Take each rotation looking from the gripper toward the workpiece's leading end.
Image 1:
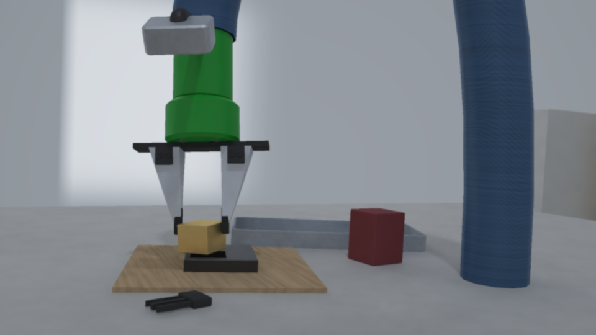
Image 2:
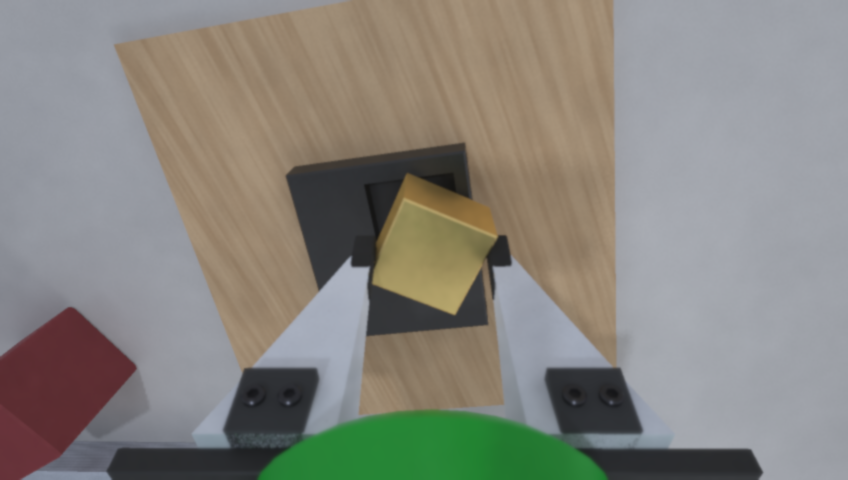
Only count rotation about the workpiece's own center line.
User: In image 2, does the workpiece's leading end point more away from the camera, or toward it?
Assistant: Away
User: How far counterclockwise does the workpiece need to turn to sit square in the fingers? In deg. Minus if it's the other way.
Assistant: 24
